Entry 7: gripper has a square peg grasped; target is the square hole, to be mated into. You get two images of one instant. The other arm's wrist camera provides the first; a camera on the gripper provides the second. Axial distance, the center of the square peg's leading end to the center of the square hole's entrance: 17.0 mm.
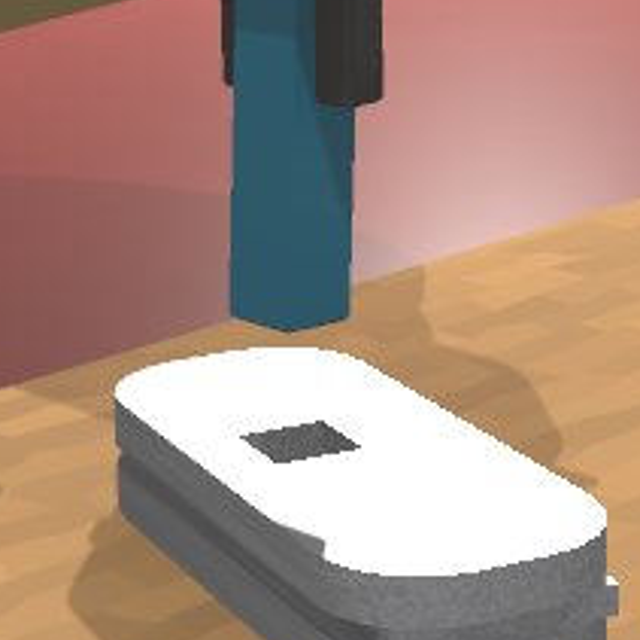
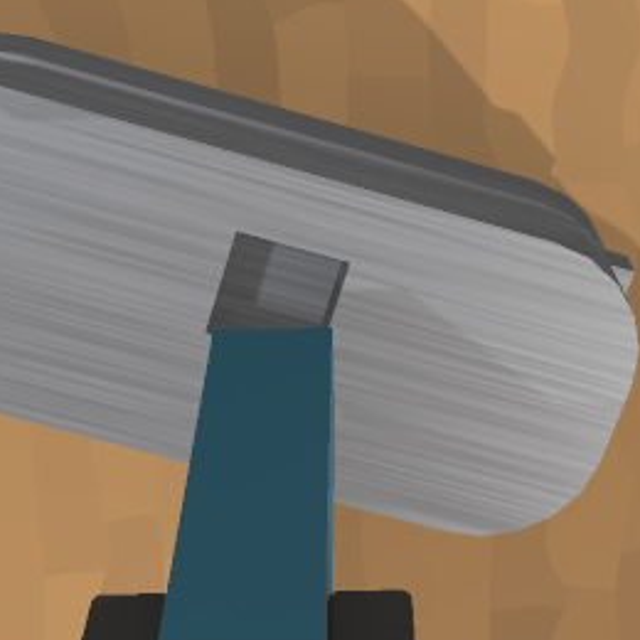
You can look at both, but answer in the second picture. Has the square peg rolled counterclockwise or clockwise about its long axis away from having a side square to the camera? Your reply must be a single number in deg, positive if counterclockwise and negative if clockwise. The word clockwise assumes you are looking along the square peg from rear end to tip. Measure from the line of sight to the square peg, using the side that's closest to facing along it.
7
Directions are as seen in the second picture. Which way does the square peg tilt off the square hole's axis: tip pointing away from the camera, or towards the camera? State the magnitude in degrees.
towards, 3°
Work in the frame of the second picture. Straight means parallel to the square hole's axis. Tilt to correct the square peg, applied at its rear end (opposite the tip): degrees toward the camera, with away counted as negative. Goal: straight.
3°
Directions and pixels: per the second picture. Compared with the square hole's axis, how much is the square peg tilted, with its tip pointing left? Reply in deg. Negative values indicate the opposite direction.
0
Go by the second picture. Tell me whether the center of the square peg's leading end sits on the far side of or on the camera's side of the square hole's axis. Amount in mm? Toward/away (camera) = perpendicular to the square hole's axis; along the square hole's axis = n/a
camera's side, 1 mm
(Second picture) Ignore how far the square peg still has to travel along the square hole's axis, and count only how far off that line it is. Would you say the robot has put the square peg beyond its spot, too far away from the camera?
No
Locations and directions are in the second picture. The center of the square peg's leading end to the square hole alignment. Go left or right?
left
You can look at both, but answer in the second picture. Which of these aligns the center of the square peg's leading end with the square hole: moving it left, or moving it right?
left
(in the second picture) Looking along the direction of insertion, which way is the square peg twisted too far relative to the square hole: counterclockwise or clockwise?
counterclockwise
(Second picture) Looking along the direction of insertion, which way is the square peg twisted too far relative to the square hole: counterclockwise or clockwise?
counterclockwise
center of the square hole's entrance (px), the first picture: [300, 442]
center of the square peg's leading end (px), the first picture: [288, 319]
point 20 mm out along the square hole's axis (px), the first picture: [296, 297]
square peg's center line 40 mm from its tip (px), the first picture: [296, 18]
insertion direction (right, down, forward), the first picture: [0.02, 0.98, 0.19]
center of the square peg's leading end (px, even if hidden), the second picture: [275, 375]
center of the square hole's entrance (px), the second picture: [277, 298]
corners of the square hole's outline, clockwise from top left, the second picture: [236, 230], [350, 262], [316, 363], [204, 333]
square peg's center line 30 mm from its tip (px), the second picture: [253, 612]
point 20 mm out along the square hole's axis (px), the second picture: [266, 400]
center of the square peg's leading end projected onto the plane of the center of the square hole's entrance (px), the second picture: [283, 291]
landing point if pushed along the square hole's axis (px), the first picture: [291, 442]
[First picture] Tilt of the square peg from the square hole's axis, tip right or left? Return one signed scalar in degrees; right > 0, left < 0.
-3
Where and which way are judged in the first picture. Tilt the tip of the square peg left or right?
Right
